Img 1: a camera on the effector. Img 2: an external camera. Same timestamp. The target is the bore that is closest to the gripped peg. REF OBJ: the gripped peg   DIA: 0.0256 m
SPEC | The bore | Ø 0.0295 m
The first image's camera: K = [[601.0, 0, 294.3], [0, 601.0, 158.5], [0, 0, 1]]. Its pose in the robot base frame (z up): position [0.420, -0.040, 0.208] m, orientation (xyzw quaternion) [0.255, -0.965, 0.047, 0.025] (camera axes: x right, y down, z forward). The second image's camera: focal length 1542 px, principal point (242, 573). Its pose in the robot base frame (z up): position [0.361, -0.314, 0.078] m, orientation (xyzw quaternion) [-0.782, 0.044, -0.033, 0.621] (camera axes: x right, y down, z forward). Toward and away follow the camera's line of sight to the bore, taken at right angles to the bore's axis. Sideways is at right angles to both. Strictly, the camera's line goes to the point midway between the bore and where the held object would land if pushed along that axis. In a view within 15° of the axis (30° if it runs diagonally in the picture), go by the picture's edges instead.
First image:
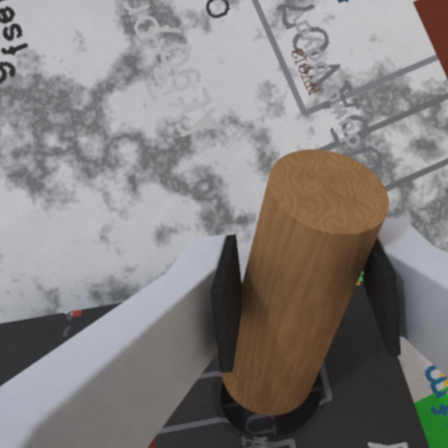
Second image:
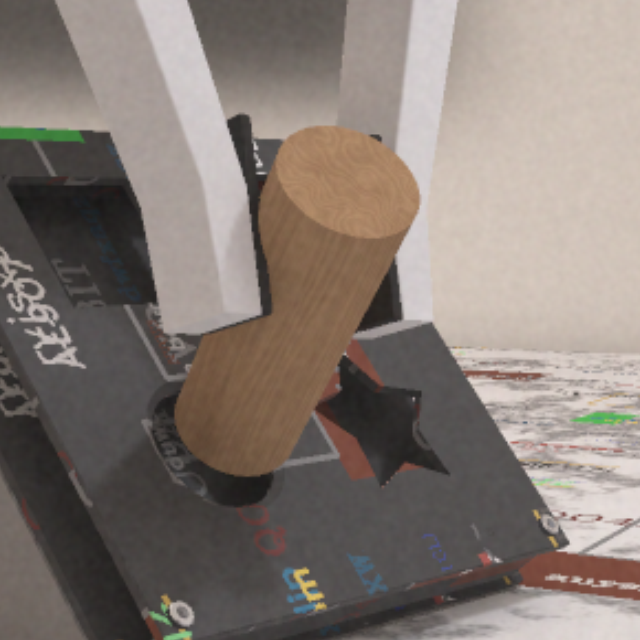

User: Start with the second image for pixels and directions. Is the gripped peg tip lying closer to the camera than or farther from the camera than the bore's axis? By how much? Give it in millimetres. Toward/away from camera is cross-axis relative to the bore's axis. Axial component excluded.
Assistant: 0.0 mm

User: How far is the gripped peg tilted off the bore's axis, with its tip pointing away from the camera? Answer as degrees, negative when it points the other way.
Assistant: 12

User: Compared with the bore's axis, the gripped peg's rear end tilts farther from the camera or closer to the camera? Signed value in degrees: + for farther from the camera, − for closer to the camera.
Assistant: -12

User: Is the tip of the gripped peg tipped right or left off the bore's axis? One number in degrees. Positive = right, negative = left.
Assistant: 11

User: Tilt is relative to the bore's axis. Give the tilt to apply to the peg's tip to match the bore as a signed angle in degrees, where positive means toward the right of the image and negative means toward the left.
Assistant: -11°
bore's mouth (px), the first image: (270, 385)
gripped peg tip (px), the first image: (267, 370)
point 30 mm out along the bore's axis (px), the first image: (259, 317)
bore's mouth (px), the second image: (217, 444)
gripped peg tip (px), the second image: (235, 424)
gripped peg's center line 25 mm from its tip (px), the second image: (271, 346)
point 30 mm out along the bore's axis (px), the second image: (297, 355)
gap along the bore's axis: 7.1 mm
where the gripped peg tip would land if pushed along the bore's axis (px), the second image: (217, 444)
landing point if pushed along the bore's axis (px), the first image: (270, 385)

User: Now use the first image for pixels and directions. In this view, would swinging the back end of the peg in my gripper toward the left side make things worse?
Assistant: No

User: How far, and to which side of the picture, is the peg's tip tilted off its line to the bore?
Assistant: 16° to the left
